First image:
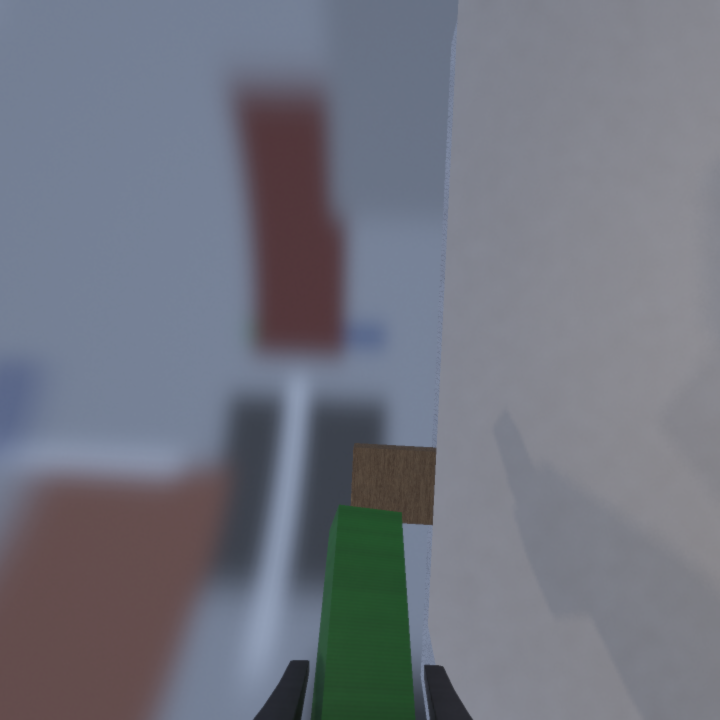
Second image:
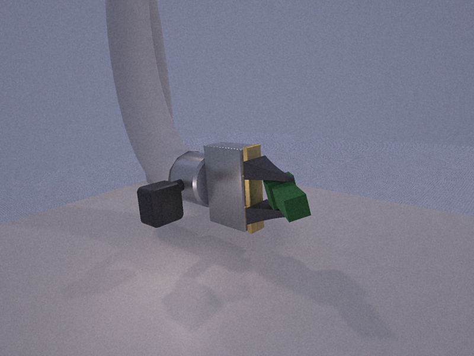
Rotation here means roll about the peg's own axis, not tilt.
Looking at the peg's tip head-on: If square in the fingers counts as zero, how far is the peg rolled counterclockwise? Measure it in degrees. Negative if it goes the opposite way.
12.7
